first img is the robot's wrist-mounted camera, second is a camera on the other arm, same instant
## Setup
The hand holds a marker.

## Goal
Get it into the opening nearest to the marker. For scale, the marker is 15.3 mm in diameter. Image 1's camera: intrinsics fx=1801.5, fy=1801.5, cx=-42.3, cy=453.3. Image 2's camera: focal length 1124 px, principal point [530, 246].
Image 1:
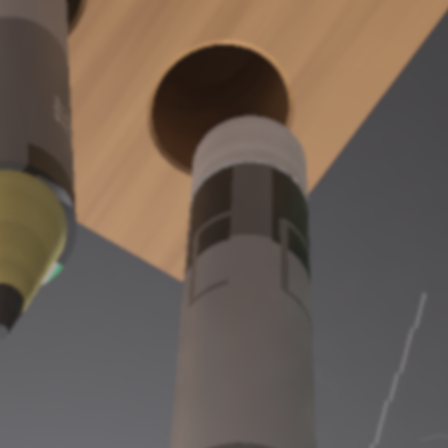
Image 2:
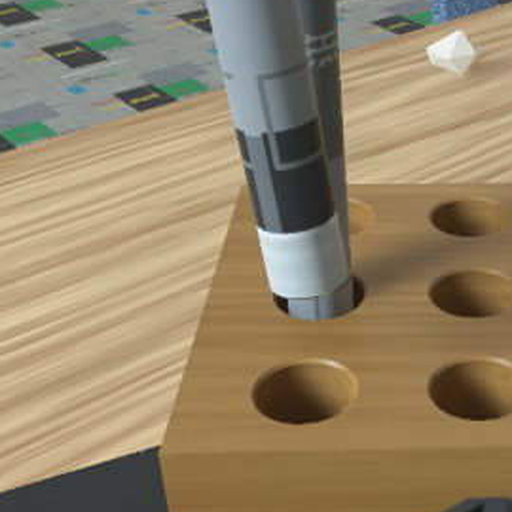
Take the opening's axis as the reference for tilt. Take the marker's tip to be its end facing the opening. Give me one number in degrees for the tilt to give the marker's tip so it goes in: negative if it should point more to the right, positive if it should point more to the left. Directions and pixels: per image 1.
+7°
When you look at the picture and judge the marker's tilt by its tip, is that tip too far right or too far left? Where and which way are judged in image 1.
The tip is too far right.
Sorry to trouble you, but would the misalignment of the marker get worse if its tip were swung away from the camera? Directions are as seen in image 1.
No
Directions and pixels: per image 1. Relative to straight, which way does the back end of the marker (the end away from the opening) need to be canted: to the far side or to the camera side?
Camera side
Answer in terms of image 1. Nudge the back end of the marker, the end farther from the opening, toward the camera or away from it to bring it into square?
Toward the camera
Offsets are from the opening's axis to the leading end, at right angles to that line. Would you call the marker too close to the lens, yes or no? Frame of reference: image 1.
Yes
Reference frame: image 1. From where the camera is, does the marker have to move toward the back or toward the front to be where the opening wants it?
back
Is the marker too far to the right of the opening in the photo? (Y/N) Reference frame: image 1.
Y
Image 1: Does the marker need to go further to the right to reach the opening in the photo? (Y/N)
N
